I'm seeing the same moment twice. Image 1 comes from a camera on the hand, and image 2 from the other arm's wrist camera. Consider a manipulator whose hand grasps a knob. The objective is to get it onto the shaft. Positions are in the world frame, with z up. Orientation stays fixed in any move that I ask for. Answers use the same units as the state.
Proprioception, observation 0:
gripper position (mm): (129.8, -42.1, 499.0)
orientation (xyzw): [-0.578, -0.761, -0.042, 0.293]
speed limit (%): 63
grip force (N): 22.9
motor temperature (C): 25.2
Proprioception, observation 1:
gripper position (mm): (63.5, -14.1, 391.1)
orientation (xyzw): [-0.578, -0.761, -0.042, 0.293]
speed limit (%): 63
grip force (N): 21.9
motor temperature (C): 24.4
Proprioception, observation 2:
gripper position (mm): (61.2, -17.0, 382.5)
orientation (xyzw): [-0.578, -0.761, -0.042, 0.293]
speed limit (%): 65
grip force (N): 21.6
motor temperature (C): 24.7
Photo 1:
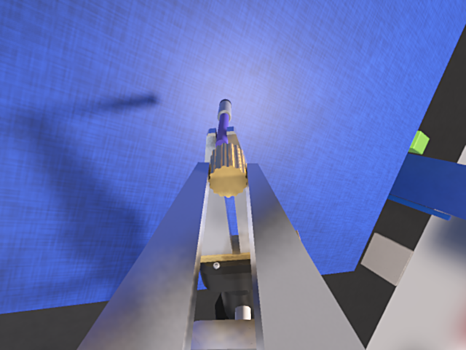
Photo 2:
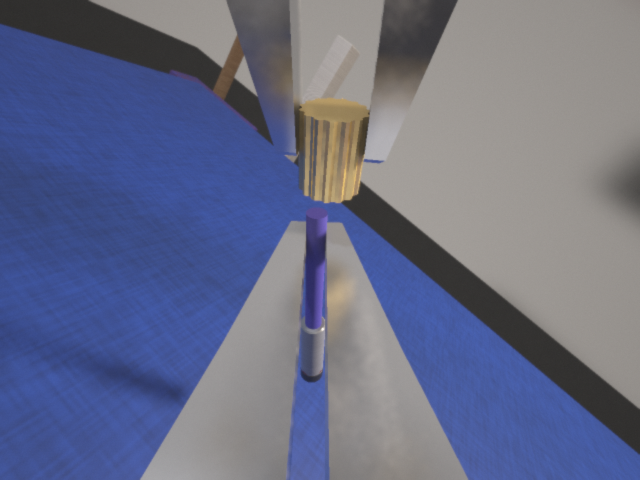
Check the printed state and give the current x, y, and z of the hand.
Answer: (61.2, -17.0, 382.5)
